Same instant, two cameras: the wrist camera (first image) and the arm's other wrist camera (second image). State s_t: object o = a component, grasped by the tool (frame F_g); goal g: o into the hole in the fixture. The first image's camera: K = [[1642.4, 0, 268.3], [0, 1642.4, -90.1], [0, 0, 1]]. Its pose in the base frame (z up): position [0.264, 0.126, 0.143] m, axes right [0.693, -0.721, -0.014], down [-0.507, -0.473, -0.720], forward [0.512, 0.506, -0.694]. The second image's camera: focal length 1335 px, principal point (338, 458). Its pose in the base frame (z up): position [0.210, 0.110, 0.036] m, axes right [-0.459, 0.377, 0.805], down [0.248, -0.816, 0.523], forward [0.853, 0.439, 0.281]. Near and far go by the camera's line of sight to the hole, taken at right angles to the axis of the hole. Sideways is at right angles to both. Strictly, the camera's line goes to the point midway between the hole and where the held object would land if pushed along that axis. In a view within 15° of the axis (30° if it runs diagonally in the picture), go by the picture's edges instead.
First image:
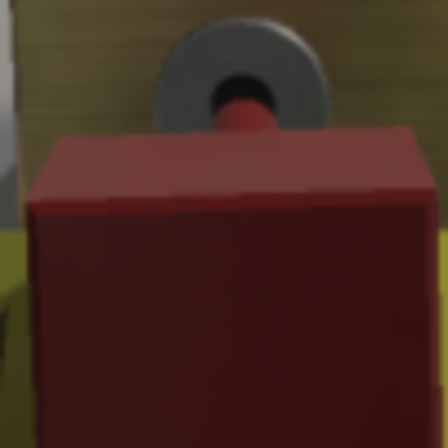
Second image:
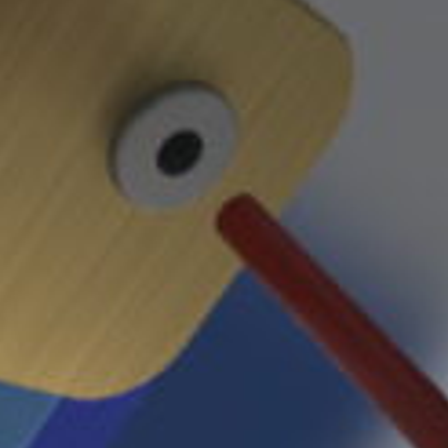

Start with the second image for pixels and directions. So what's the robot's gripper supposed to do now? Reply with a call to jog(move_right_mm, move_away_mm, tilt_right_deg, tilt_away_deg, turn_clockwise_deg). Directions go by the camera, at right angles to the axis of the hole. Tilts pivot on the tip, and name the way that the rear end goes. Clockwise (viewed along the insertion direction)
jog(0.1, -0.1, 0, 0, 0)
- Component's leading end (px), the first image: (243, 134)
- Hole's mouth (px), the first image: (242, 106)
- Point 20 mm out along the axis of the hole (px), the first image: (242, 165)
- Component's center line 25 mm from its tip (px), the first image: (241, 229)
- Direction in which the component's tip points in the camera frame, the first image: [-0.01, -0.07, 1.00]
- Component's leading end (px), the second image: (237, 216)
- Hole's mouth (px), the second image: (180, 153)
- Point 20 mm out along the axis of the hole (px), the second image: (291, 274)
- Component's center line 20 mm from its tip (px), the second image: (360, 347)
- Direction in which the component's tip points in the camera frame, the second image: [-0.56, -0.65, 0.52]
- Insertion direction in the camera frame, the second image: [-0.55, -0.65, 0.52]
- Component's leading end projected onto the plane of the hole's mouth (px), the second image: (180, 154)
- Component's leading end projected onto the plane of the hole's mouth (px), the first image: (243, 105)
